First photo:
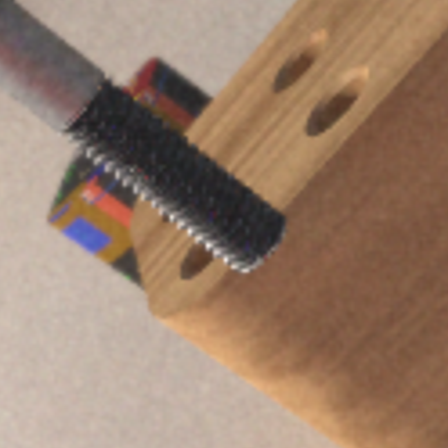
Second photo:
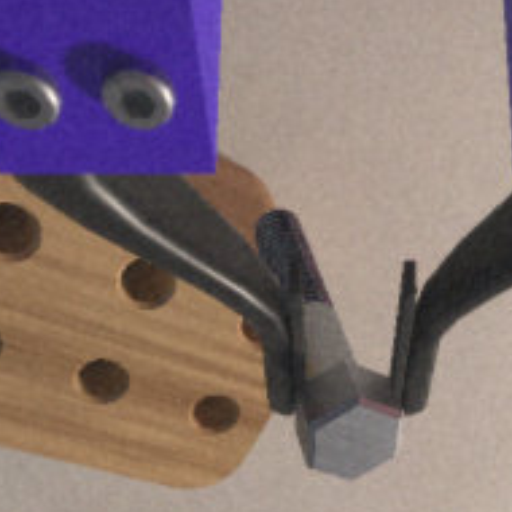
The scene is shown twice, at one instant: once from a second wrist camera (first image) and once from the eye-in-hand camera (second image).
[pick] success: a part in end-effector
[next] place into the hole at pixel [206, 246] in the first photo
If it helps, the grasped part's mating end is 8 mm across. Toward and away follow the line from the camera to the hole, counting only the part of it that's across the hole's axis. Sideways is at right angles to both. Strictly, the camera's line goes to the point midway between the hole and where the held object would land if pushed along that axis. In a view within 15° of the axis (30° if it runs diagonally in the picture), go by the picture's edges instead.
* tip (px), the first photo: [263, 245]
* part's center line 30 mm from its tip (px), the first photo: [45, 74]
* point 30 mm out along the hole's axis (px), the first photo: [9, 104]
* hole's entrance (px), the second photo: [264, 326]
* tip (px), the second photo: [277, 230]
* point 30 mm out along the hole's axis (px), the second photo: [307, 439]
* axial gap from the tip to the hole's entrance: 0.001 m
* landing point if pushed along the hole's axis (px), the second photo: [275, 226]
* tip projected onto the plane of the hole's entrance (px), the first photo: [273, 253]
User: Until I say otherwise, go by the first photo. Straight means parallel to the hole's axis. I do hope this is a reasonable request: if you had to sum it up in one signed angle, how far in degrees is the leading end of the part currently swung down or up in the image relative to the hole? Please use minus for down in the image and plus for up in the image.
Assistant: -2°
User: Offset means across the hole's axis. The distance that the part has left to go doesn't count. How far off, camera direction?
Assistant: 18 mm too close to the camera.
